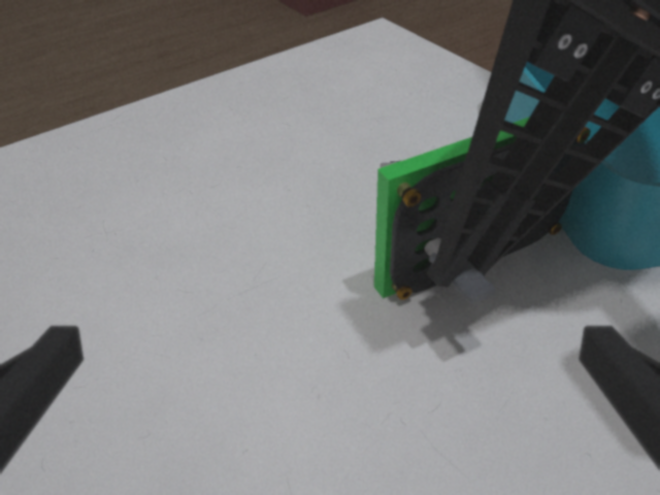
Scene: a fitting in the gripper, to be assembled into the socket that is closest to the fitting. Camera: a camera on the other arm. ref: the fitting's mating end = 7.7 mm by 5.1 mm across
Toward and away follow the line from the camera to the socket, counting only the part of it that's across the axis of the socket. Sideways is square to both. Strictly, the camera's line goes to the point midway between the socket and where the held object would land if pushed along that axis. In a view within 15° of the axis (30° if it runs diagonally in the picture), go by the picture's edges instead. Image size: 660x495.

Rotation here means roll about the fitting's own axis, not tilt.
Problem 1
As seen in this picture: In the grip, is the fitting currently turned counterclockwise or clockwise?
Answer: Counterclockwise
